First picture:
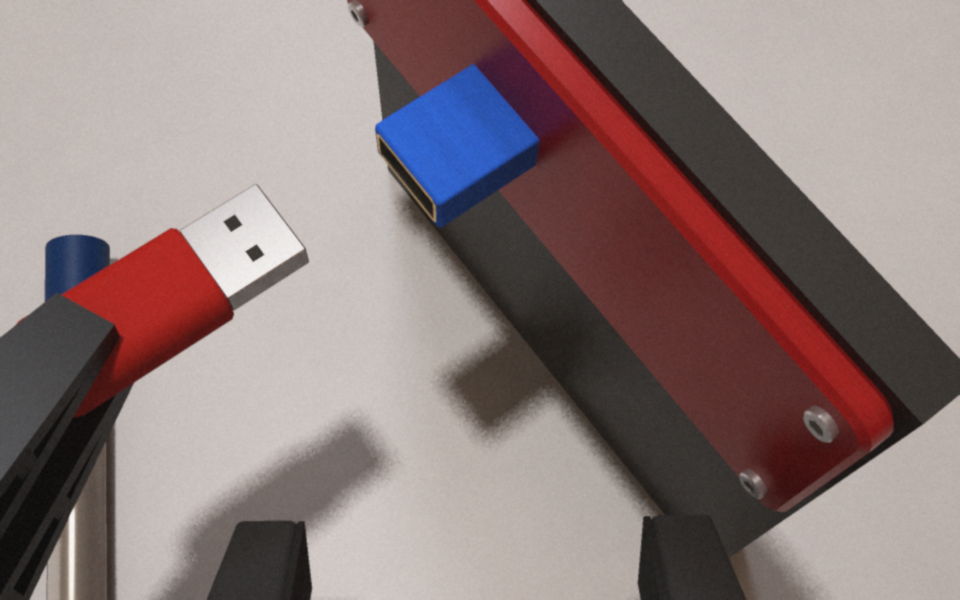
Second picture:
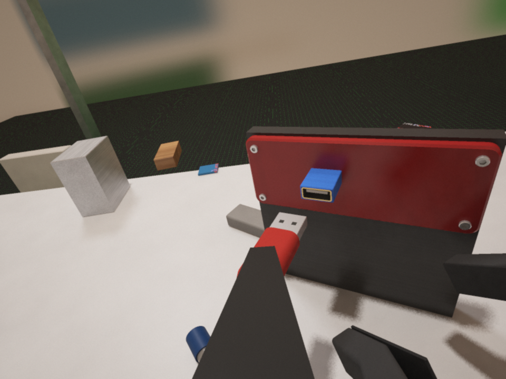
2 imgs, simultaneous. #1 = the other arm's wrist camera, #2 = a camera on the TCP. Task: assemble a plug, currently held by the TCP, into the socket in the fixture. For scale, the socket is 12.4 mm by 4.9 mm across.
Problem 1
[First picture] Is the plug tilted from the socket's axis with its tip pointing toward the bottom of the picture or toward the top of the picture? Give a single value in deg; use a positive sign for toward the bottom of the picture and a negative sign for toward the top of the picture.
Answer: 0
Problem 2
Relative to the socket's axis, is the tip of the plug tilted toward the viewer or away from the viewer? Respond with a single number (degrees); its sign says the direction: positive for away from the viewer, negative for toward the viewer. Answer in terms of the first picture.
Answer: 1
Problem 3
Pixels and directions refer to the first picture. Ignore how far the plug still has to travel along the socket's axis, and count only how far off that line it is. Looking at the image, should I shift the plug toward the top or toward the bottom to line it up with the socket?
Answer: Shift it toward the bottom of the image.
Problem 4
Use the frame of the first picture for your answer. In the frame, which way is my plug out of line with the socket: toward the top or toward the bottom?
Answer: top
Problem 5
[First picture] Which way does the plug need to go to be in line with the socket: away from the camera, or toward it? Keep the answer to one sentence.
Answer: It needs to go toward the camera.
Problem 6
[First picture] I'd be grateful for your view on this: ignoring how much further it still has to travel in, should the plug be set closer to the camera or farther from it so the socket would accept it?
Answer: closer
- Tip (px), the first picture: (283, 222)
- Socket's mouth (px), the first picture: (406, 177)
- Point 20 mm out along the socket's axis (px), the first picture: (279, 258)
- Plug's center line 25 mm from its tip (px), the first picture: (117, 326)
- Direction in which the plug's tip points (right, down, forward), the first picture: [0.80, -0.55, 0.25]
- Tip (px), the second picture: (293, 218)
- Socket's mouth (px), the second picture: (316, 194)
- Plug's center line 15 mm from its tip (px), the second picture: (279, 242)
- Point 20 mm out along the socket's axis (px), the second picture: (301, 222)
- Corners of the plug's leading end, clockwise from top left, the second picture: (279, 211), (306, 216), (307, 225), (280, 220)
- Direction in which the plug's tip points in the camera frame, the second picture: [0.45, -0.53, 0.72]
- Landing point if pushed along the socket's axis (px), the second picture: (305, 196)
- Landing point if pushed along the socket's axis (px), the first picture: (385, 157)
